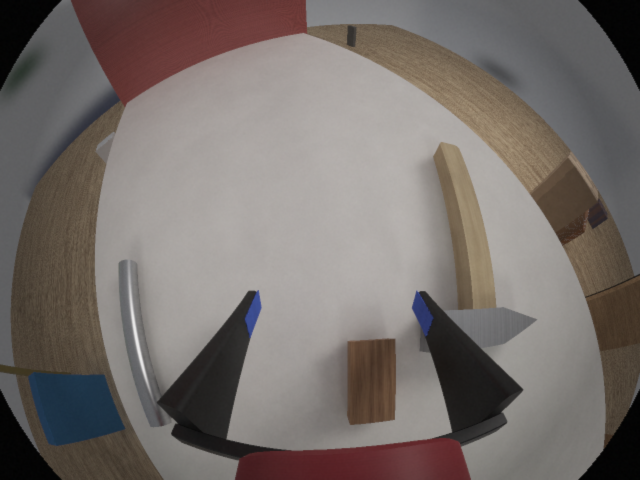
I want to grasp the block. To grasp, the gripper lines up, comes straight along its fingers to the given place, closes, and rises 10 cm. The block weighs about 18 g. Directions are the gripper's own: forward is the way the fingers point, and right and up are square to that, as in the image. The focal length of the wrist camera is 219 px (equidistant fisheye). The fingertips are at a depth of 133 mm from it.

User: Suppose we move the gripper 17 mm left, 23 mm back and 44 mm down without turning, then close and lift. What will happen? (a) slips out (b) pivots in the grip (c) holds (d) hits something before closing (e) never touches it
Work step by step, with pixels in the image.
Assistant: Open fingertips: [239, 364] and [384, 369]
Their height above the table: 8 mm
Way in: a finger hits the block at [388, 396].
Answer: d
